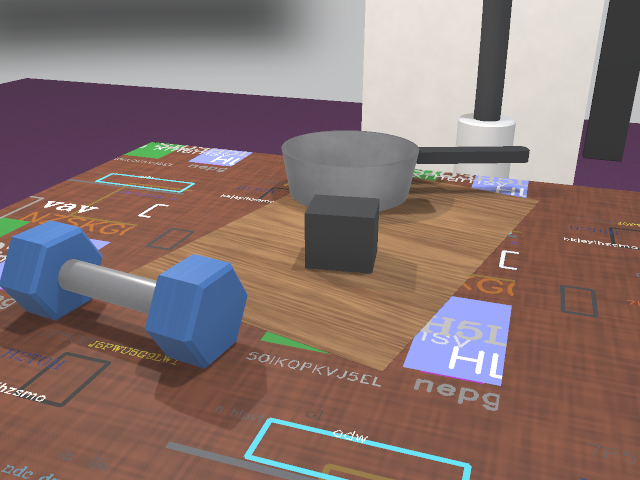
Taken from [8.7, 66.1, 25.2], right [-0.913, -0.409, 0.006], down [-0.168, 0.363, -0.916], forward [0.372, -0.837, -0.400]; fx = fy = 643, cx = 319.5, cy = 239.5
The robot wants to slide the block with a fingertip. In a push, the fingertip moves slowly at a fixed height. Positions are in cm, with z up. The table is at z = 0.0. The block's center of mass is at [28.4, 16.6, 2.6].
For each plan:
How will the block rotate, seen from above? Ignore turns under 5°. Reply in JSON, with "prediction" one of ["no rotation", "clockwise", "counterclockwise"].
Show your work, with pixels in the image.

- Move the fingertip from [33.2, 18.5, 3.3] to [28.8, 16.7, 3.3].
Center of mass: [342, 232]
Path: [285, 225] to [338, 226]
The line of the push goes through the center of mass.
That leaves almost no lever to turn it.
Answer: {"prediction": "no rotation"}
